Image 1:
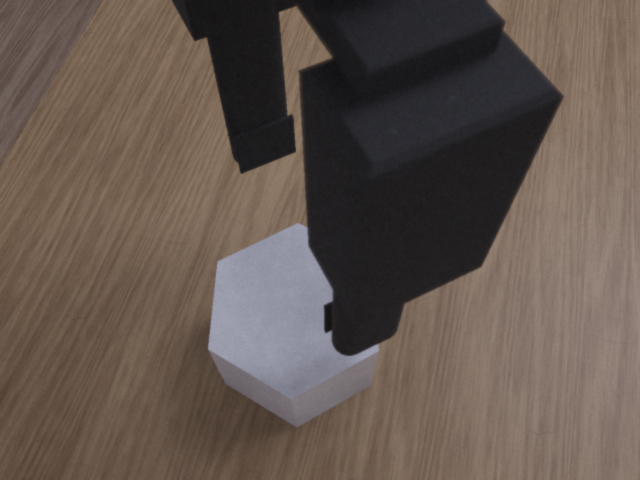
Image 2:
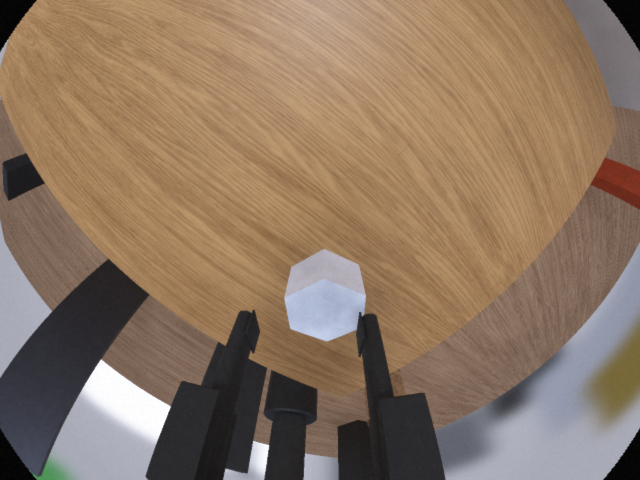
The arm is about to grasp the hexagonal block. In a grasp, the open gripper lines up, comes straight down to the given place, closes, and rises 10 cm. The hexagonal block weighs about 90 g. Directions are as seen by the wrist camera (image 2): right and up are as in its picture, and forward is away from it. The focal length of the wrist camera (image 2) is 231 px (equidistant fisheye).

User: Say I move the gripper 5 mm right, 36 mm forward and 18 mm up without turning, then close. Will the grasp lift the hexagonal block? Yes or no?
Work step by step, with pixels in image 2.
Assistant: Open fingertips: (274, 283) and (357, 284)
Their height above the table: 18 mm
Way in: a finger hits the hexagonal block at (362, 294).
Answer: No

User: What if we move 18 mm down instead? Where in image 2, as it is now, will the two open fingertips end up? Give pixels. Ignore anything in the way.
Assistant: (259, 346) and (356, 349)

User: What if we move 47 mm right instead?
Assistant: (332, 322) and (426, 318)

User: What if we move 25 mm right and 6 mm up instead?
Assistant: (297, 313) and (397, 312)

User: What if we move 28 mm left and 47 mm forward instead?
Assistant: (240, 300) and (313, 303)

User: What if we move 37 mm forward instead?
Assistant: (269, 305) and (349, 307)

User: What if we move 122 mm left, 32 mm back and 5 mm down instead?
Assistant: (95, 317) and (151, 335)

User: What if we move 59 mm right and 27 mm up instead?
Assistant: (353, 279) and (445, 276)

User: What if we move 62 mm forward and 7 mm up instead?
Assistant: (275, 289) and (346, 291)
